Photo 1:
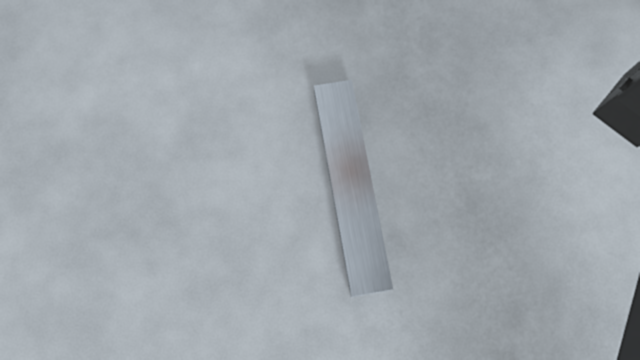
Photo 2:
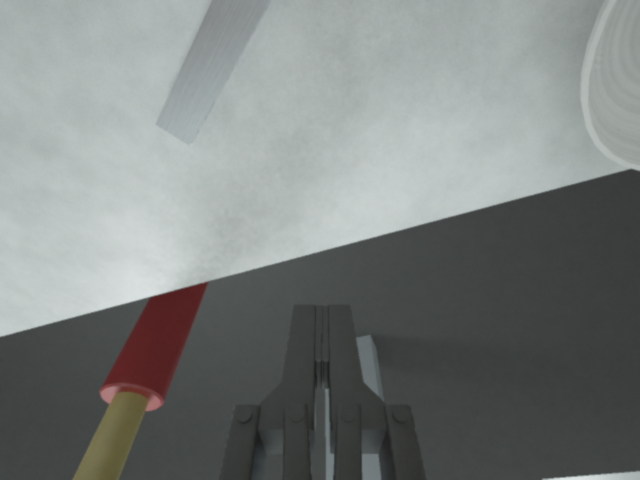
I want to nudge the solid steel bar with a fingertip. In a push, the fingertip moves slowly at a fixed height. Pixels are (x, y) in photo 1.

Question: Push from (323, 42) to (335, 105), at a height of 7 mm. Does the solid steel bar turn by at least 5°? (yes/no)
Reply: no
